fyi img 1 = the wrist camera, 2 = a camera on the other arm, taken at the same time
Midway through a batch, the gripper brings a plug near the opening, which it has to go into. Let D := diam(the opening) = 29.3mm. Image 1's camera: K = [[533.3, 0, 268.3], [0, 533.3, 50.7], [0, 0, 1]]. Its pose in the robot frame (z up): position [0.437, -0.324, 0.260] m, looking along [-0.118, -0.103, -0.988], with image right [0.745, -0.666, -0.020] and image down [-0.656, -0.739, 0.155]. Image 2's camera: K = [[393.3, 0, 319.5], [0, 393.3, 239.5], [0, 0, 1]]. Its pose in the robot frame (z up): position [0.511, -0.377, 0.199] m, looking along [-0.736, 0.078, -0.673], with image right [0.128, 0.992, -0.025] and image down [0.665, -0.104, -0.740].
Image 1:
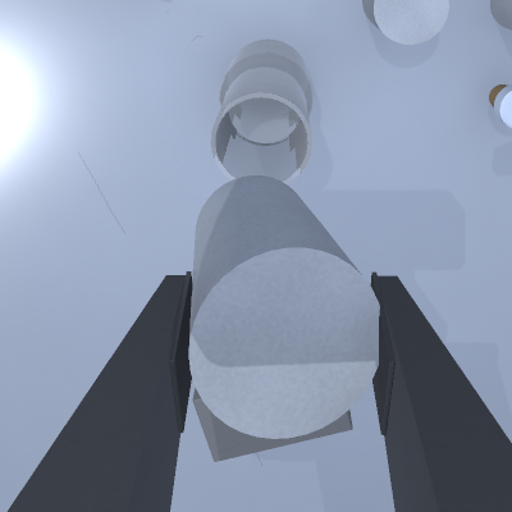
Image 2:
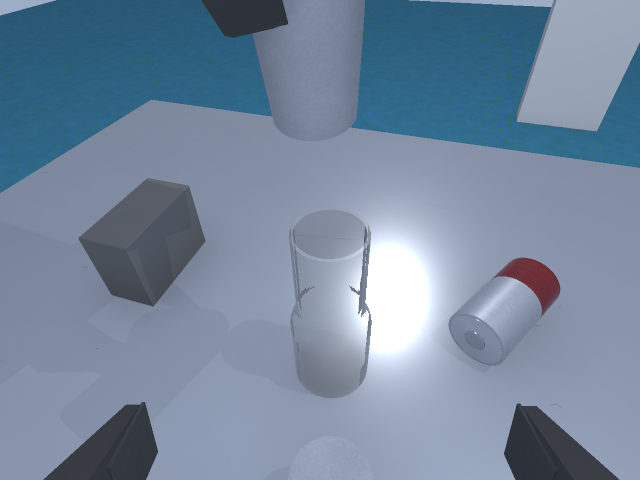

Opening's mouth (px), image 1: (261, 142)
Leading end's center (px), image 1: (253, 231)
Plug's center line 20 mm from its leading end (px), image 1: (266, 273)
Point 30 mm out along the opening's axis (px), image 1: (257, 179)
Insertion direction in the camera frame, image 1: [0.02, -0.16, 0.99]
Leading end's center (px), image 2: (314, 113)
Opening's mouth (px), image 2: (329, 232)
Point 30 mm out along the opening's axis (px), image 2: (329, 166)
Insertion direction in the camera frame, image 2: [0.03, 0.74, 0.67]
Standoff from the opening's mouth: 47.3 mm
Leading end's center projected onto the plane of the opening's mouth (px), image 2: (318, 227)
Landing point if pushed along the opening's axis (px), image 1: (260, 159)
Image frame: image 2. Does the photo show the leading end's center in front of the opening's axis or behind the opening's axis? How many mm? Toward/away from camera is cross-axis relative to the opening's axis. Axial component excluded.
3.4 mm behind
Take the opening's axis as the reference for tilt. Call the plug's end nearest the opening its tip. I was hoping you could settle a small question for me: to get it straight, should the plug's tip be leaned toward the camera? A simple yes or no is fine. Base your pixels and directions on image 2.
Yes
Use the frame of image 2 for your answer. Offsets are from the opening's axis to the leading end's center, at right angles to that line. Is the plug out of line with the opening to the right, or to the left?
left
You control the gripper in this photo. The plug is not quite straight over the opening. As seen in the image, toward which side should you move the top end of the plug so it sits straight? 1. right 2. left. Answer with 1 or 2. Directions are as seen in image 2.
1
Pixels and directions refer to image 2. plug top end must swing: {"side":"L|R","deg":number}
{"side":"R","deg":2}
